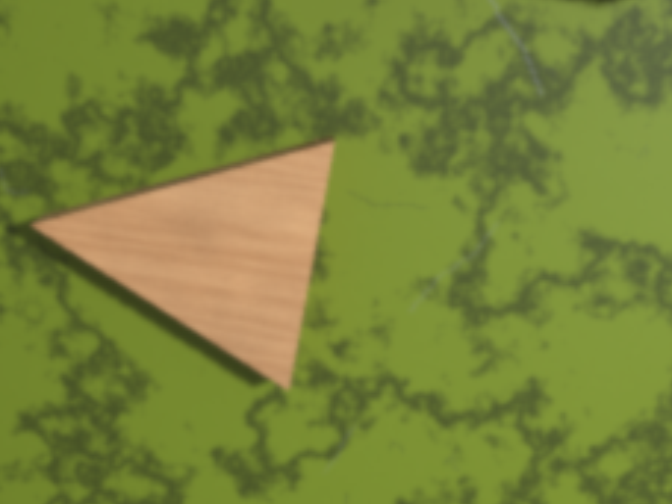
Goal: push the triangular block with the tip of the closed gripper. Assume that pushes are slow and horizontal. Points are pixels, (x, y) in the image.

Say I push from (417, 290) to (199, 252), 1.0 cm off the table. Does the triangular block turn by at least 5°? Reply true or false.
false
